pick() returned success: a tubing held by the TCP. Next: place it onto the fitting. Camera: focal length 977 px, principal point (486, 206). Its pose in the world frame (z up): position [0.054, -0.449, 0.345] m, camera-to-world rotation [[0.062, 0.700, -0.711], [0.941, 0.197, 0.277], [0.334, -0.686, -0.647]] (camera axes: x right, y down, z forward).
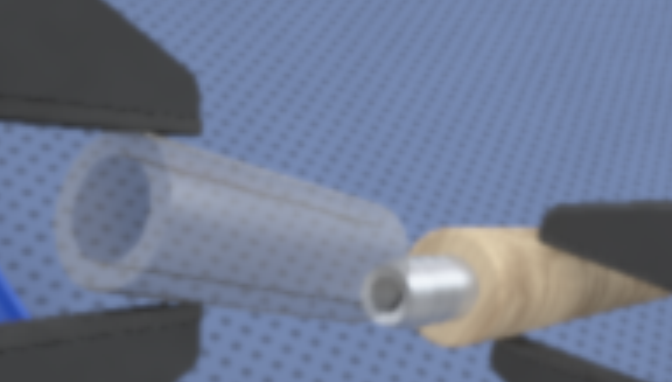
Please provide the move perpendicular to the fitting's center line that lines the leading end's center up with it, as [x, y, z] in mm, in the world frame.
[2.5, 0.6, -2.5]
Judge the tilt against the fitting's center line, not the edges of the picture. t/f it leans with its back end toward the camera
false
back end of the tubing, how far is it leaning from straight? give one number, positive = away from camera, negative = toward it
+2.5°
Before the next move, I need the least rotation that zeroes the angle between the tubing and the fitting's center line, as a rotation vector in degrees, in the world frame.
[1, 6, 8]
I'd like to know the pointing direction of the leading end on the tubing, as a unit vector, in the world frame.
[-0.46, 0.73, -0.51]
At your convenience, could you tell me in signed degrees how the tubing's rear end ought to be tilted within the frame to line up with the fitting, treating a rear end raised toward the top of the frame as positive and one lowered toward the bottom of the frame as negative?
-9.4°
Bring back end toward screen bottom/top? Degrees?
Toward screen bottom, 9.4°
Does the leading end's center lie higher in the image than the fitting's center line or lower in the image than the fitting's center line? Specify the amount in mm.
3.5 mm higher
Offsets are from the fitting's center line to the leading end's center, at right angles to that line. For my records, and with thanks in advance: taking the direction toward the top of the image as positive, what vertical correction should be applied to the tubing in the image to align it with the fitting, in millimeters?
-3.5 mm
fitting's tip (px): (386, 295)
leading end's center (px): (360, 262)
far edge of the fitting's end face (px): (361, 297)
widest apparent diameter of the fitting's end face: 59 px
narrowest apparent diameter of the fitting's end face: 50 px
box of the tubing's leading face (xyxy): [312, 203, 411, 323]
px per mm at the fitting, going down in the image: 9.6
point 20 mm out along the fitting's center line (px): (263, 309)
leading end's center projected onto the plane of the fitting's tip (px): (387, 261)
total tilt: 9.8°
